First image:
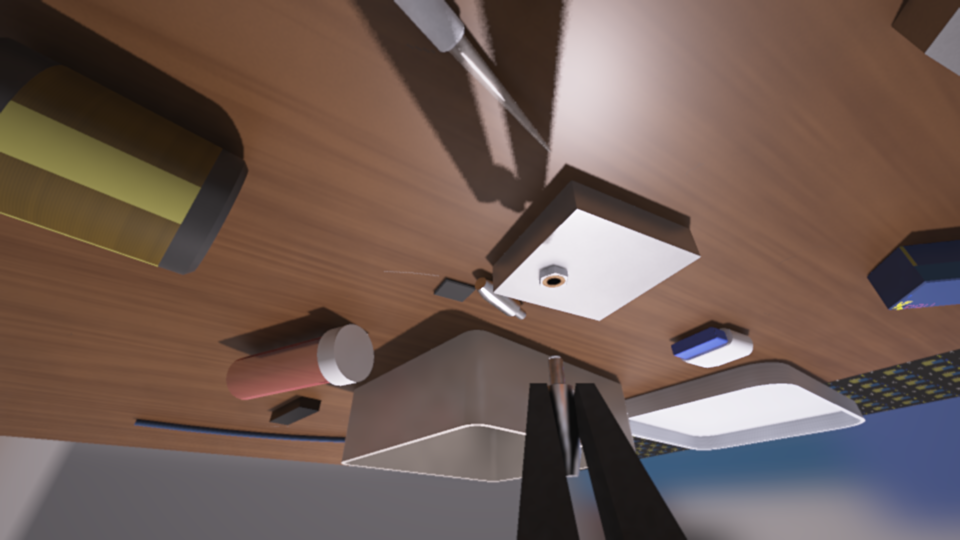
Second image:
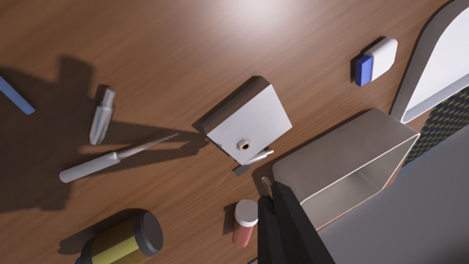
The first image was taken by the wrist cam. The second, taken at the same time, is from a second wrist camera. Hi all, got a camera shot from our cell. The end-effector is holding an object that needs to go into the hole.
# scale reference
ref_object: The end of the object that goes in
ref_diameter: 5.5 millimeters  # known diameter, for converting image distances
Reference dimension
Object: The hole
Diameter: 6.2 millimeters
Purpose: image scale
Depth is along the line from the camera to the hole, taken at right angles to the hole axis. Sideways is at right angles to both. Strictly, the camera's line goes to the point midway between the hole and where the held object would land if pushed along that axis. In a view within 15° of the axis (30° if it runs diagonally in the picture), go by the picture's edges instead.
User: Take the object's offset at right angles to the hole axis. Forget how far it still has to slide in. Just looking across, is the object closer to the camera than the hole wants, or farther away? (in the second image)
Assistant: farther away

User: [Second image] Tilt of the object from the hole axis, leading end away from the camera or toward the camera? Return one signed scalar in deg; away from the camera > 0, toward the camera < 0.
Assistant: -3

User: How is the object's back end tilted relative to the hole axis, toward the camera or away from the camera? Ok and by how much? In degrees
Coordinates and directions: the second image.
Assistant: Away, 3°

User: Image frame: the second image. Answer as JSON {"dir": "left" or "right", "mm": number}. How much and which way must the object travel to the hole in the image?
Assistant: {"dir": "right", "mm": 1.8}
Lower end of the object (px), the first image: [554, 357]
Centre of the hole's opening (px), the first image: [553, 281]
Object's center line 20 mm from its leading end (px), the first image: [561, 413]
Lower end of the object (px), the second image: [263, 178]
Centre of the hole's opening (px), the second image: [245, 146]
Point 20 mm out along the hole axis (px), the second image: [256, 163]
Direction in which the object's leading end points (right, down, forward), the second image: [-0.46, -0.62, 0.64]
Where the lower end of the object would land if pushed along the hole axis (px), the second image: [245, 149]
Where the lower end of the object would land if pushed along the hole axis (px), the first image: [545, 283]
